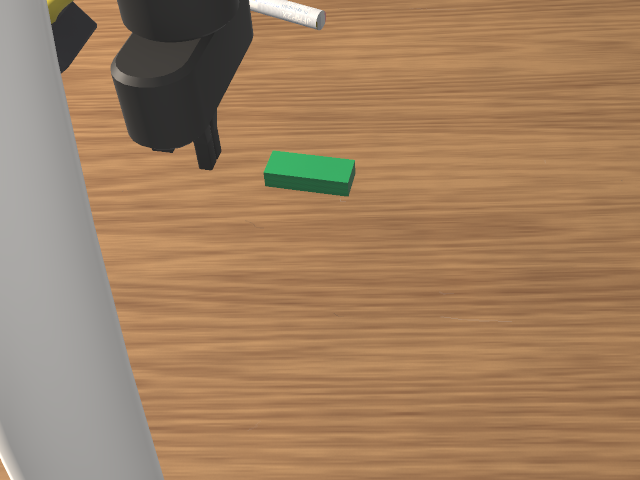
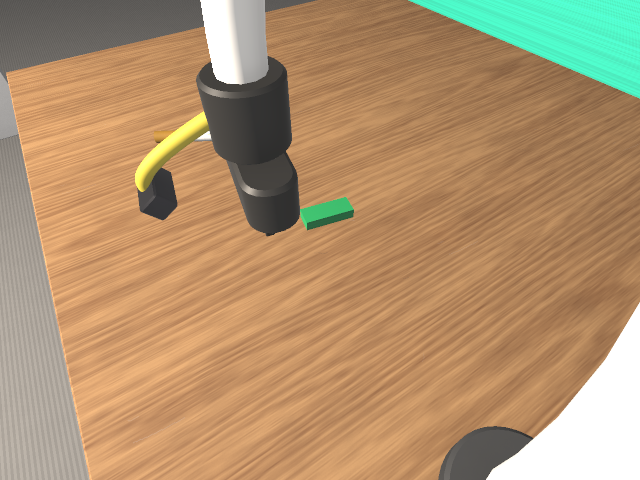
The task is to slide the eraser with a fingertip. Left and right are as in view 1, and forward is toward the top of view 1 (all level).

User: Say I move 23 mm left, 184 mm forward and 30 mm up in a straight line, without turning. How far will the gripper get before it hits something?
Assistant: All the way
